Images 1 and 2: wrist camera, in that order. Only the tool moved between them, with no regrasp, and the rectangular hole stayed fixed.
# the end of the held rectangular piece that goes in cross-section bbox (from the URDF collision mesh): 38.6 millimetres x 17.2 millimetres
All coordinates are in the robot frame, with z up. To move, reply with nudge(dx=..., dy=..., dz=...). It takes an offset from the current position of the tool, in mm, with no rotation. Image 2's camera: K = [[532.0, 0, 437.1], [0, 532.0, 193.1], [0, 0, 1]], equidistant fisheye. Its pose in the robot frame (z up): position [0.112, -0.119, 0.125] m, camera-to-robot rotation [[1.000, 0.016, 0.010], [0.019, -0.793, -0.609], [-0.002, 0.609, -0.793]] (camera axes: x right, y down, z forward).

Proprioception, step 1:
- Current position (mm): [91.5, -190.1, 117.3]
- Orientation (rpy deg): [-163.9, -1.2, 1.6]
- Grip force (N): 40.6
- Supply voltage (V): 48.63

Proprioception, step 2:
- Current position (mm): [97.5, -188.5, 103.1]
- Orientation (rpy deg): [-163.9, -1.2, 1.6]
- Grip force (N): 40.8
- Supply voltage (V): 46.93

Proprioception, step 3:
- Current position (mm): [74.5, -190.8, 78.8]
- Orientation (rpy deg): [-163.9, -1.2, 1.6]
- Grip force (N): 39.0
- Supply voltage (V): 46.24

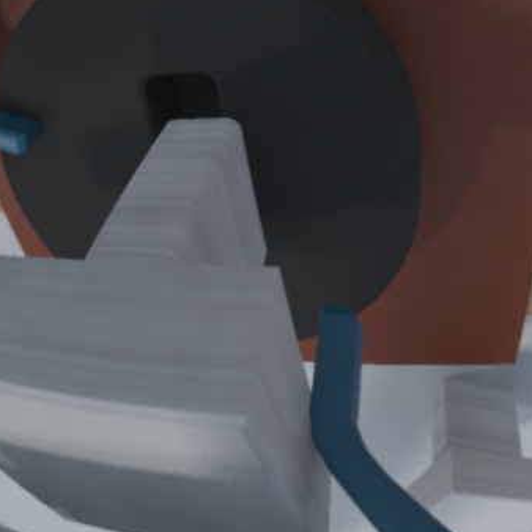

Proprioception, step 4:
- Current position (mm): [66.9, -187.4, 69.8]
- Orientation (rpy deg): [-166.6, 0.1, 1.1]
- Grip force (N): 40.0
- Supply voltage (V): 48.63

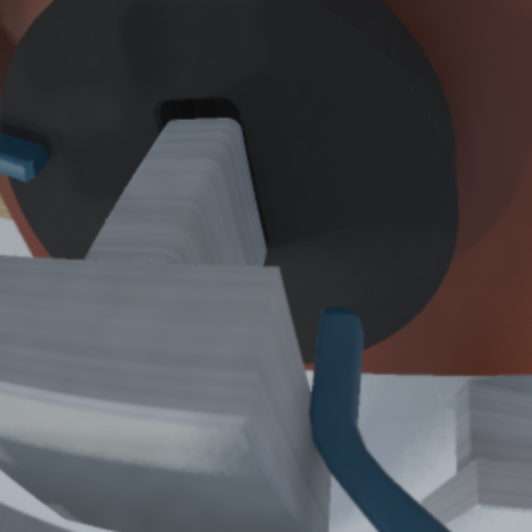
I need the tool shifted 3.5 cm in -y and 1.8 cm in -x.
nudge(dx=-18.0, dy=-35.0, dz=0.0)
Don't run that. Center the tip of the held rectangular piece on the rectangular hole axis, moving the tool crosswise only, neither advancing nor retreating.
nudge(dx=-1.5, dy=2.1, dz=0.0)
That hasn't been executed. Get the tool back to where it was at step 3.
nudge(dx=7.6, dy=-3.4, dz=9.0)
